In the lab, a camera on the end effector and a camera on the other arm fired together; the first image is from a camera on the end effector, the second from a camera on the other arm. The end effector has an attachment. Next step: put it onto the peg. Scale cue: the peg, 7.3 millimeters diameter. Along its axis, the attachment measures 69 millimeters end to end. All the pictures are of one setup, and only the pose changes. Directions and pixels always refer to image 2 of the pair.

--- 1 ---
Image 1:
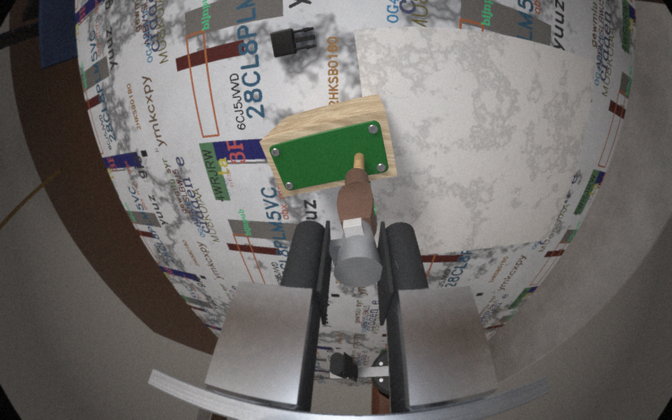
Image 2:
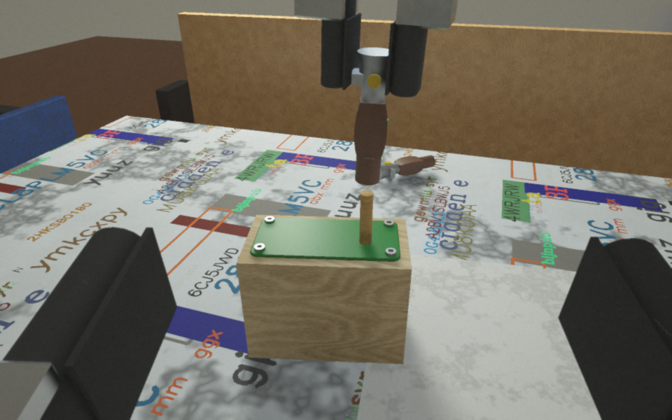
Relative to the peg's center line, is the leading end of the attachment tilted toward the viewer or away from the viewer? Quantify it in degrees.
Away, 1 deg

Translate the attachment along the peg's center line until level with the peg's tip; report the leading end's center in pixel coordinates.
x=366, y=189

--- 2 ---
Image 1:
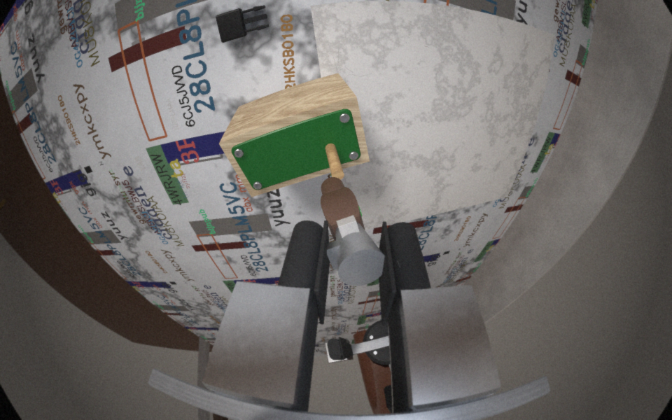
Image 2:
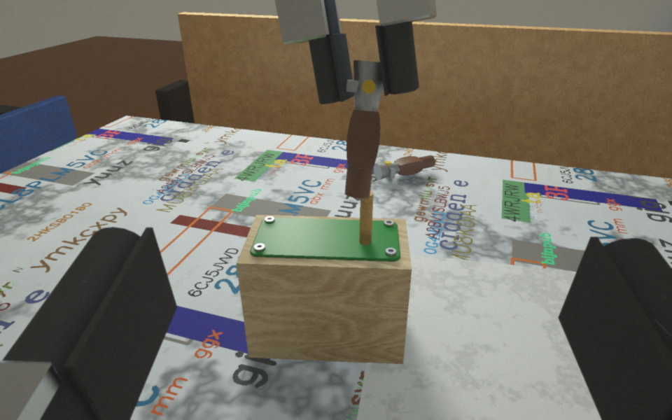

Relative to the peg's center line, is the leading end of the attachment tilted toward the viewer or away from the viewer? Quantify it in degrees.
Toward, 14 deg

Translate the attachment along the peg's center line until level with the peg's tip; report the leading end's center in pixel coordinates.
x=357, y=198

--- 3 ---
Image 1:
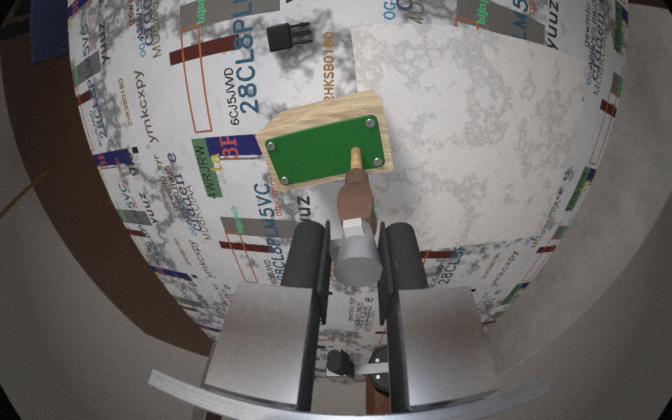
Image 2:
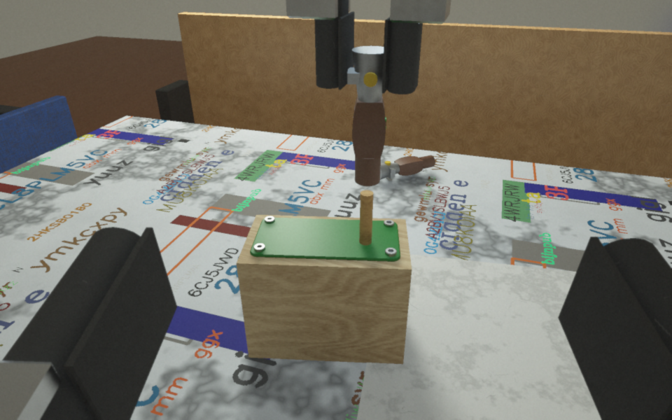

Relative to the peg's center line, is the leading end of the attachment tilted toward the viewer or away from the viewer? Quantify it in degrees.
0 deg

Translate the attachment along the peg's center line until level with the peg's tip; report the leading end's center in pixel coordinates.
x=366, y=193

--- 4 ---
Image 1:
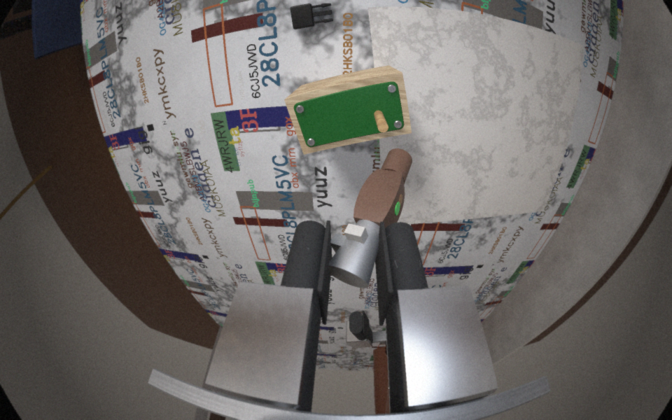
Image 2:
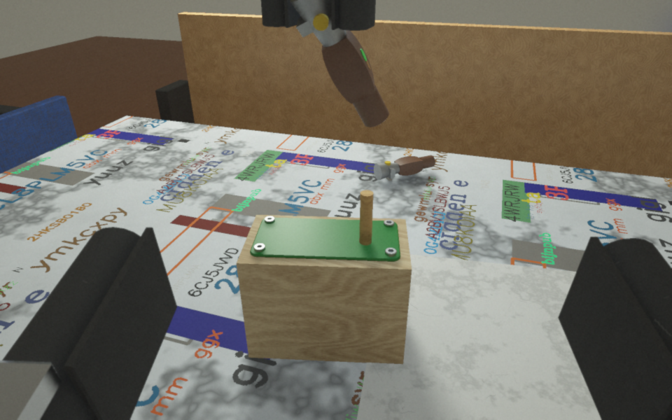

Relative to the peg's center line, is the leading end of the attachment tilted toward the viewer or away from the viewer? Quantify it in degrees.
Away, 13 deg

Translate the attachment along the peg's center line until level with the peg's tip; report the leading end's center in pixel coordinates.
x=373, y=195

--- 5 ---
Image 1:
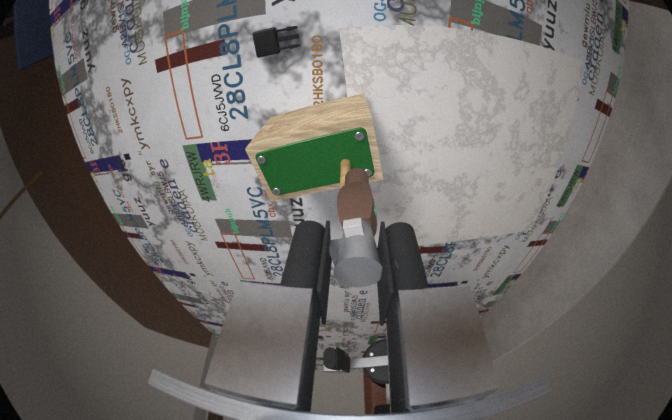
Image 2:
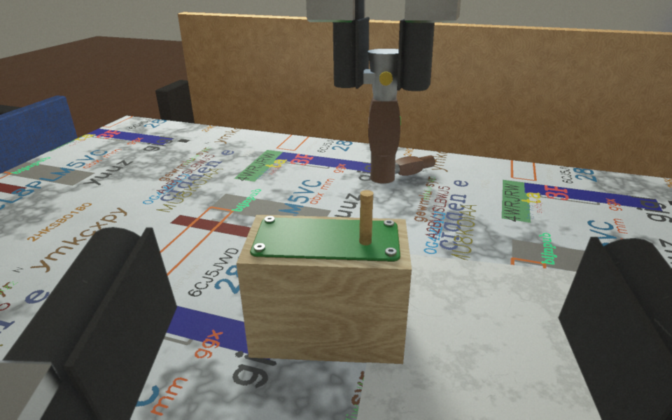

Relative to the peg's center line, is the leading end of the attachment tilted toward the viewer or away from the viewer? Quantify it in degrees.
Toward, 4 deg

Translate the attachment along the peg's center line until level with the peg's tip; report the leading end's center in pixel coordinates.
x=382, y=186
